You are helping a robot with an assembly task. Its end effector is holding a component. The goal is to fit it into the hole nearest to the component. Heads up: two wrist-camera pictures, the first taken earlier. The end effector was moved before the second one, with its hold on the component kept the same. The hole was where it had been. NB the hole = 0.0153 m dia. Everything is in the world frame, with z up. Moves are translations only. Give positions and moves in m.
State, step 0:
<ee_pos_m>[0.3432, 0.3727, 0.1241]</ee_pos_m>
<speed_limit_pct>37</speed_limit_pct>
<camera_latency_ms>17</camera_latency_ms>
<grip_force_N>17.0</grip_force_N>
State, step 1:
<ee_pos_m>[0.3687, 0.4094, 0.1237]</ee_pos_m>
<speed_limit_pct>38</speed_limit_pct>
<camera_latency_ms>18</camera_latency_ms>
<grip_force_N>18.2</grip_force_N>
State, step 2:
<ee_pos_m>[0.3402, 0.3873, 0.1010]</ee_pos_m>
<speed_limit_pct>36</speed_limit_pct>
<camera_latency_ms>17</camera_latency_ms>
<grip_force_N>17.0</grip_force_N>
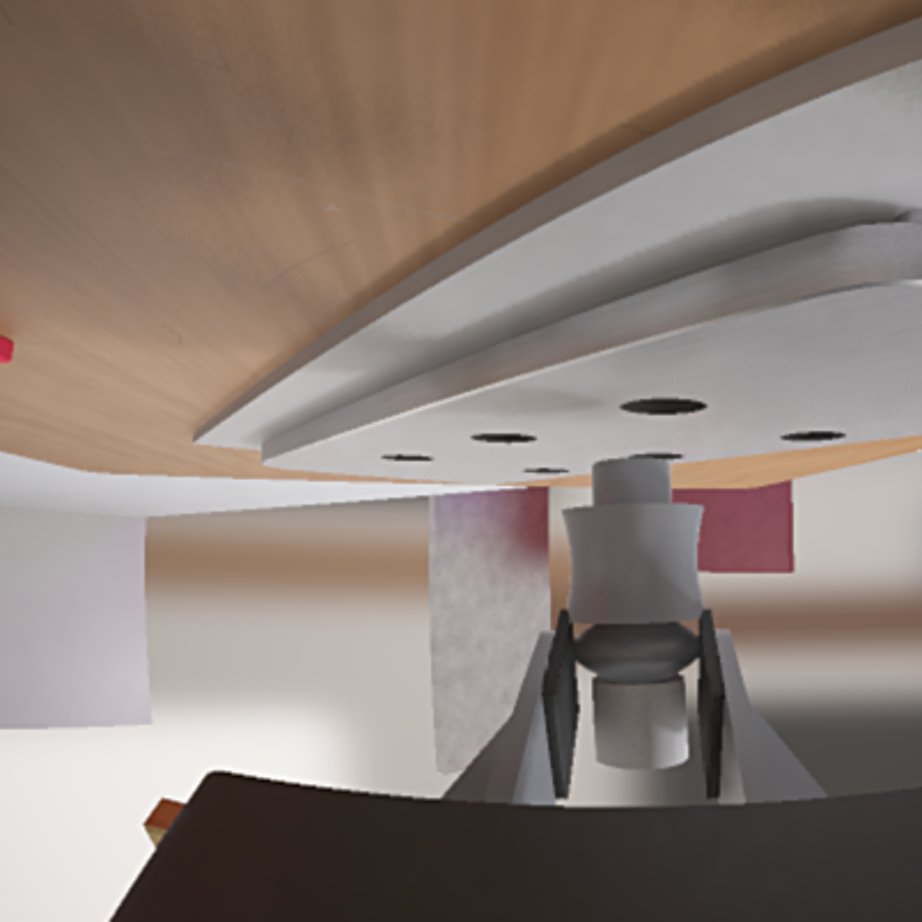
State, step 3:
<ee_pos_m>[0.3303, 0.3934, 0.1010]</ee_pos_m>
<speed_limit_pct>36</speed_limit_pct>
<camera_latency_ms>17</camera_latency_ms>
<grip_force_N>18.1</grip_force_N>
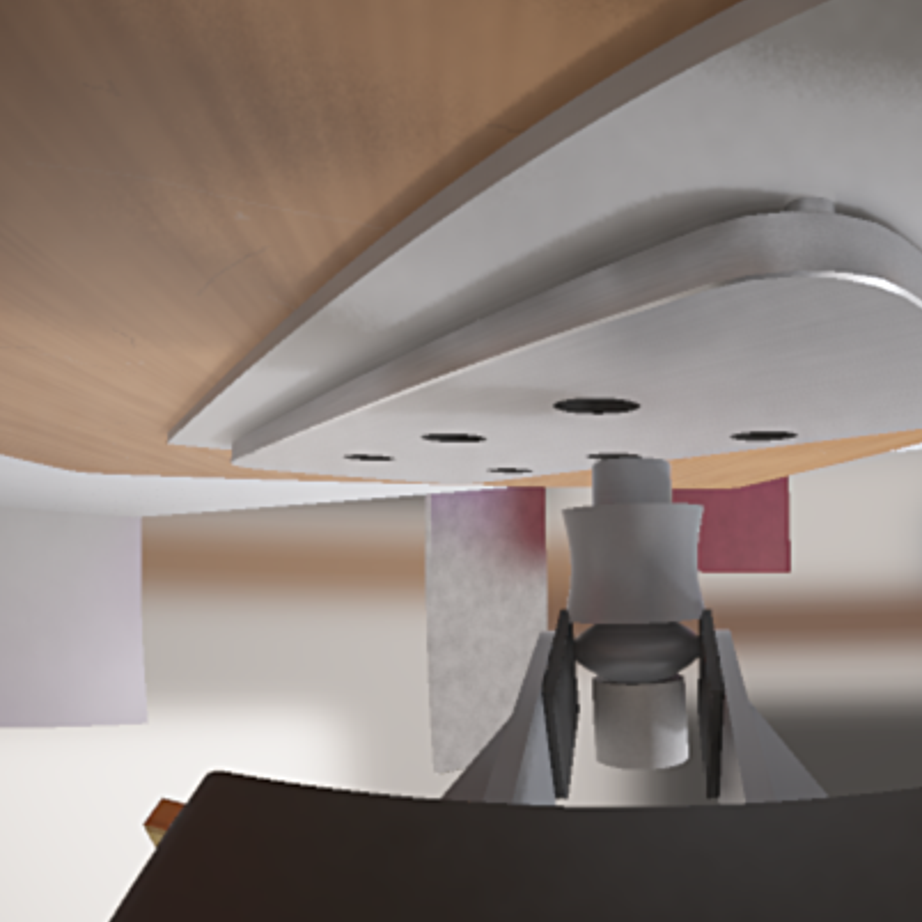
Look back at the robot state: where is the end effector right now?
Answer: [0.3303, 0.3934, 0.1010]

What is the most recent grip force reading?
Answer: 18.1 N

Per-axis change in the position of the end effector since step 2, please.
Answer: [-0.0099, 0.0061, 0.0000]
